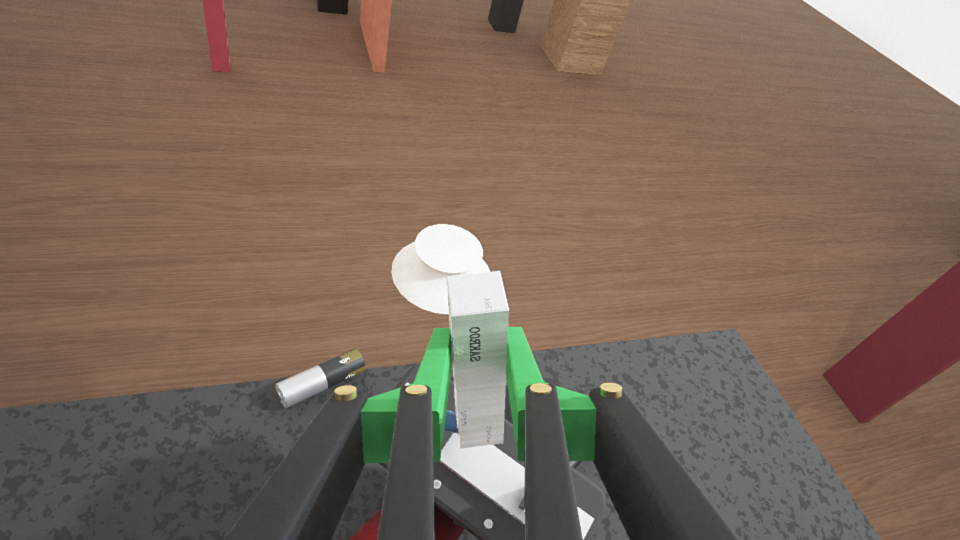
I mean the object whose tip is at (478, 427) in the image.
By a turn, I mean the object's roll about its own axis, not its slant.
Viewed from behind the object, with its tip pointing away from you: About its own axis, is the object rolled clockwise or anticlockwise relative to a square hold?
anticlockwise
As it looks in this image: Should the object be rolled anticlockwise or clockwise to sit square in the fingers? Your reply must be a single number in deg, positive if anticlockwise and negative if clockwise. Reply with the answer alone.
-7
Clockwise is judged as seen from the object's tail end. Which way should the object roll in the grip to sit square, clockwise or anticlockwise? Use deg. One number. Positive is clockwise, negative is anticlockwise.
7
